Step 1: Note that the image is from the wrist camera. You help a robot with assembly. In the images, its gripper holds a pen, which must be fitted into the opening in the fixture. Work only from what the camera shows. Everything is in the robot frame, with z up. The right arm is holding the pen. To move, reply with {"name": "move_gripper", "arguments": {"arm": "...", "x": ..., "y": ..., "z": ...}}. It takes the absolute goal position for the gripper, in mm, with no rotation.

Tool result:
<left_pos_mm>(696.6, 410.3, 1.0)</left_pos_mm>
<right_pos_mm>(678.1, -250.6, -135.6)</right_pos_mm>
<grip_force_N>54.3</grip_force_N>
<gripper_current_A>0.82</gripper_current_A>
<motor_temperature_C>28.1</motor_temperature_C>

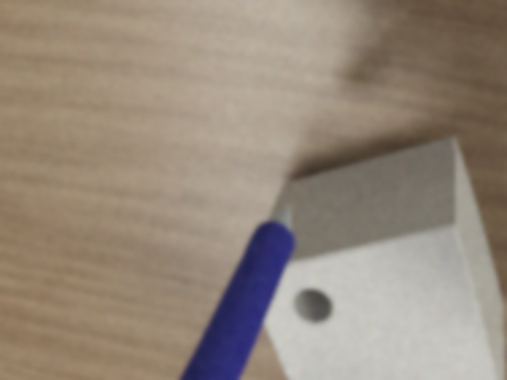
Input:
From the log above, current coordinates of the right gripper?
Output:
(678.1, -250.6, -135.6)

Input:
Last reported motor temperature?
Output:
28.1 C

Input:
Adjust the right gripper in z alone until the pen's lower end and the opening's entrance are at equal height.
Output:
{"name": "move_gripper", "arguments": {"arm": "right", "x": 678.1, "y": -250.6, "z": -137.5}}
